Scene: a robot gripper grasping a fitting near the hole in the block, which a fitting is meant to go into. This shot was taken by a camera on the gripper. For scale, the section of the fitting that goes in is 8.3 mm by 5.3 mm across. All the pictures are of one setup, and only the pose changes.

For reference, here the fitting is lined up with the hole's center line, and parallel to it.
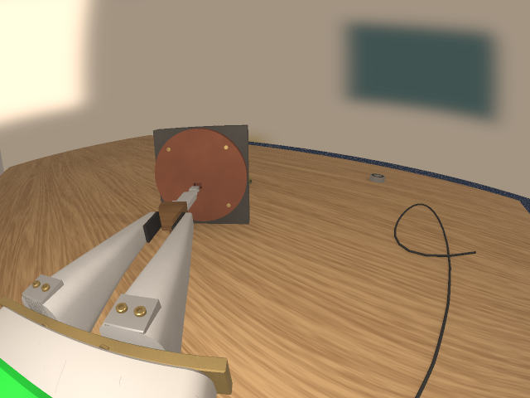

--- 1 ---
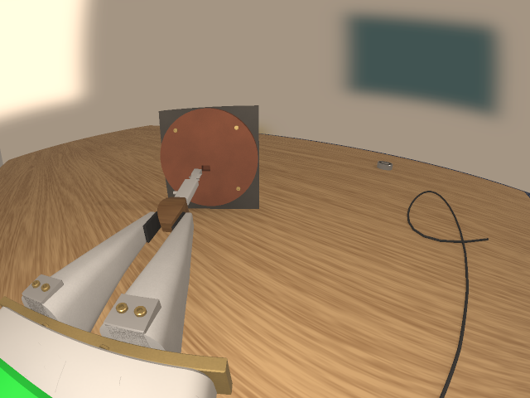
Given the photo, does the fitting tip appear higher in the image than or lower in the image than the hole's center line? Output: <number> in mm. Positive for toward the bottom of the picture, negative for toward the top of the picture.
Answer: +0.7
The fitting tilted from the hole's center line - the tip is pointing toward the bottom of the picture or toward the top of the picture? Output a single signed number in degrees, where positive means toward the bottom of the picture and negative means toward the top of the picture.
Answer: -13

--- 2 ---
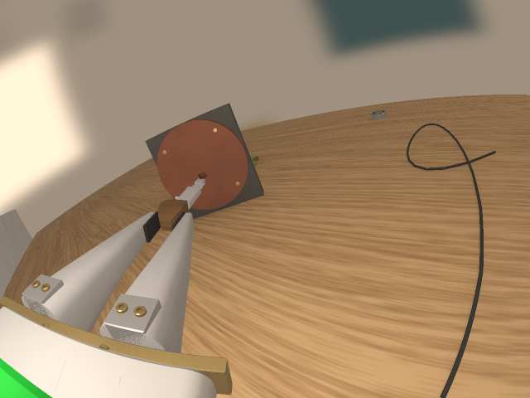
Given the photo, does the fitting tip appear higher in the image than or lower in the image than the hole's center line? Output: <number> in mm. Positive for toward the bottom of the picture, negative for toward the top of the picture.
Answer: -0.8
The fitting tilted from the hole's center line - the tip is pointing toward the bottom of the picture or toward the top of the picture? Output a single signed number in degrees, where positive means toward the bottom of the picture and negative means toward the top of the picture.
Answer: -3
